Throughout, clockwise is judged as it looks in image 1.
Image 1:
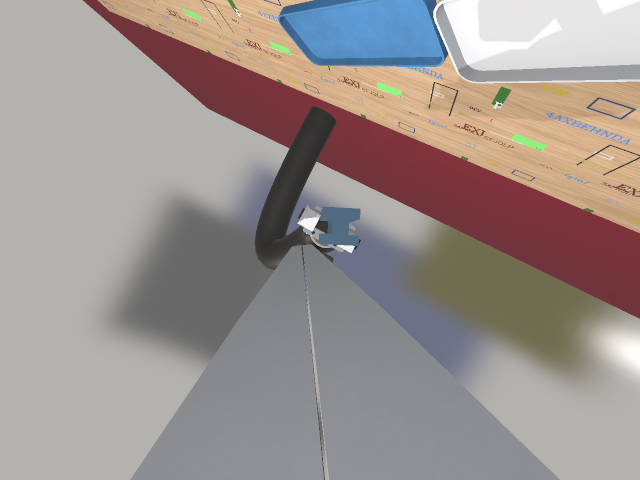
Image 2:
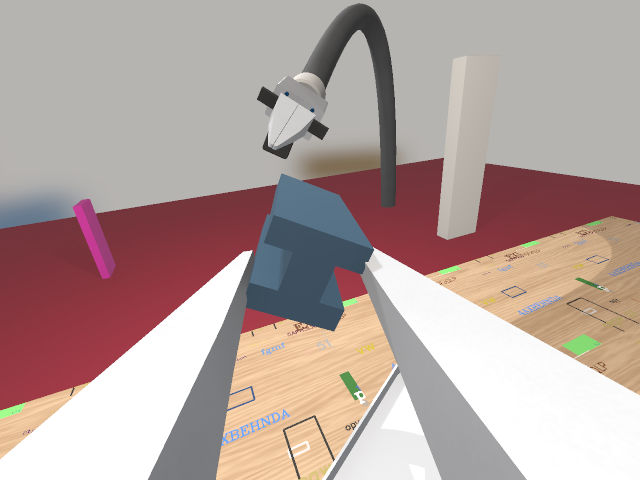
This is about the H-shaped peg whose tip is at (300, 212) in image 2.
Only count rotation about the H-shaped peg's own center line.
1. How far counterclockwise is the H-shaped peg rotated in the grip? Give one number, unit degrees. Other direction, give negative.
26
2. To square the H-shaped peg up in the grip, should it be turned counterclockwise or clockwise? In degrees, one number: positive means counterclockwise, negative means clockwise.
-26
